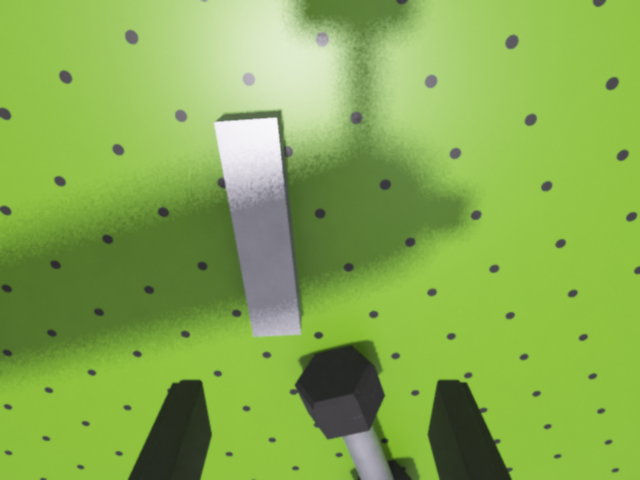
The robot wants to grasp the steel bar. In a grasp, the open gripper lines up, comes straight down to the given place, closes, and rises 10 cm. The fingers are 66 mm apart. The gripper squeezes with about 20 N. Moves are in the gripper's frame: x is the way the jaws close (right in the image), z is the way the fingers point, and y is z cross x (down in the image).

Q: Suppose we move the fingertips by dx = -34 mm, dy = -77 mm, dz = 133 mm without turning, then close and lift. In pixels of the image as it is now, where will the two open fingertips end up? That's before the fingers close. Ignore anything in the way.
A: (184, 78) and (317, 78)

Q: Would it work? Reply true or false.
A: false

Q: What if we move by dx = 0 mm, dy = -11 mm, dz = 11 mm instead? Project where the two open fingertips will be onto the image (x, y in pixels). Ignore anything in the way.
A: (211, 353) and (427, 353)

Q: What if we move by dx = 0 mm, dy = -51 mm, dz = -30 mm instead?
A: (129, 344) and (510, 344)

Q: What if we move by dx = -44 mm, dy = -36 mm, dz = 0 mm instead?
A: (16, 309) and (276, 308)
